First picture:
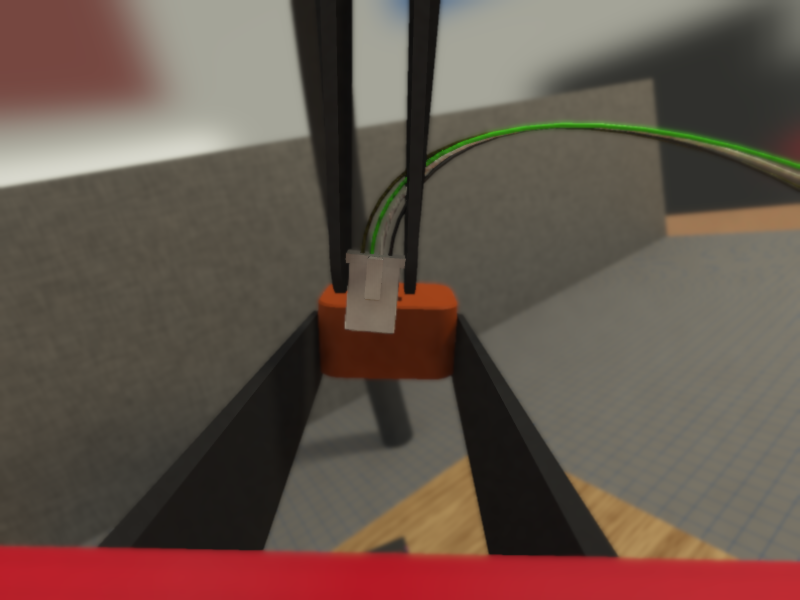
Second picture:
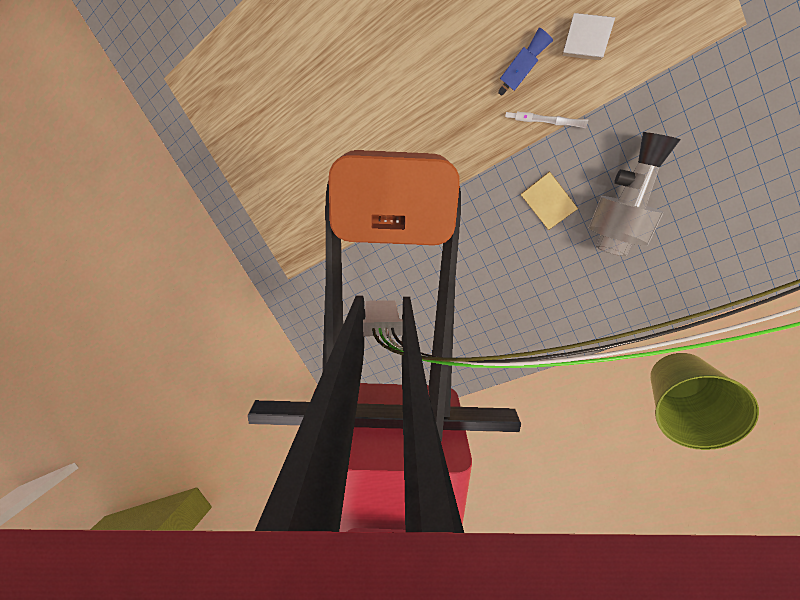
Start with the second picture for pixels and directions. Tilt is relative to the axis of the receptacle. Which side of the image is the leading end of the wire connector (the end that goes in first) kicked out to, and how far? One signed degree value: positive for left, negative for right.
5°

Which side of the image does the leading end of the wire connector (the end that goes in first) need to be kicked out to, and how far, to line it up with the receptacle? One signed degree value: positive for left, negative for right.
-5°

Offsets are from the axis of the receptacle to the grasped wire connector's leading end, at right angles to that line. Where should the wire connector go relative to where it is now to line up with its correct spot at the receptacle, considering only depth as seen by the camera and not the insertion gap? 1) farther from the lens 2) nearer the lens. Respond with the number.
2

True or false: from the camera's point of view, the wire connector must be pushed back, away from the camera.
False
